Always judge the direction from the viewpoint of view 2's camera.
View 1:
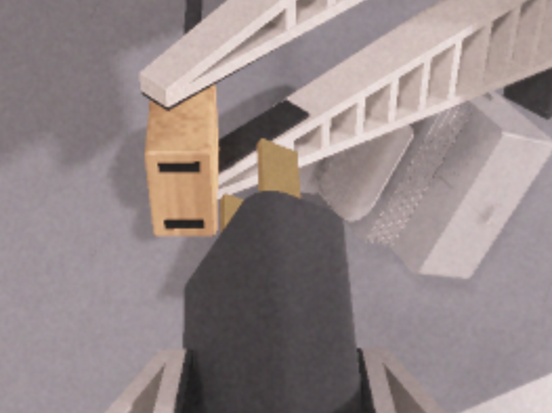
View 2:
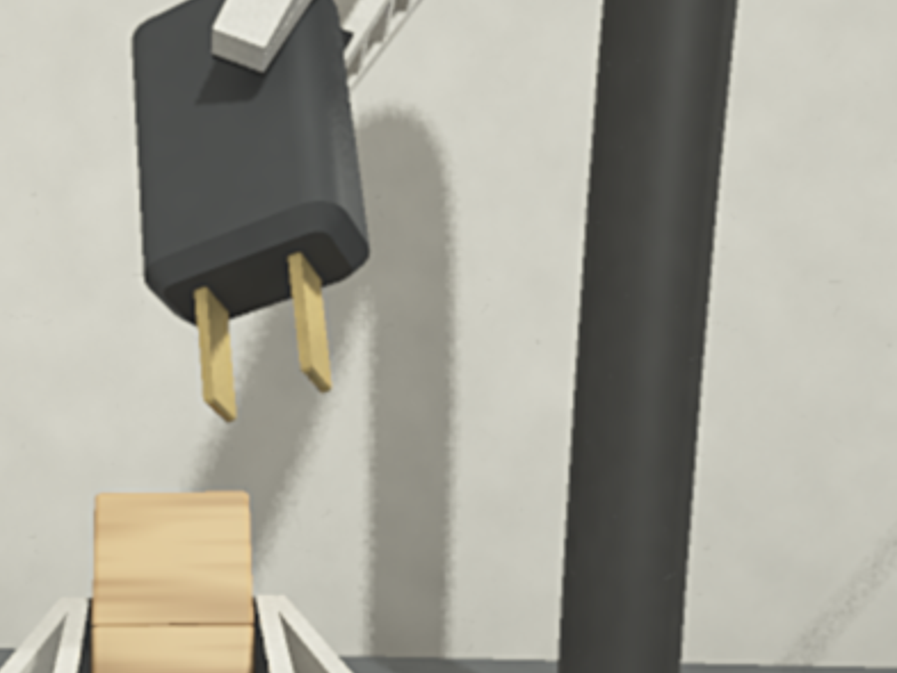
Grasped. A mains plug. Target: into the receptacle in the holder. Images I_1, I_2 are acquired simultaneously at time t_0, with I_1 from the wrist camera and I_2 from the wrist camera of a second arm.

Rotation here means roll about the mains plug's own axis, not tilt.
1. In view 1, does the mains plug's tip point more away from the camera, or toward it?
away
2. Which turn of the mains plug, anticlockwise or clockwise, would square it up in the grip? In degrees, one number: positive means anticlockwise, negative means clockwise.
-28
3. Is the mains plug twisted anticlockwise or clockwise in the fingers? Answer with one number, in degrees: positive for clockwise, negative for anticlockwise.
-28
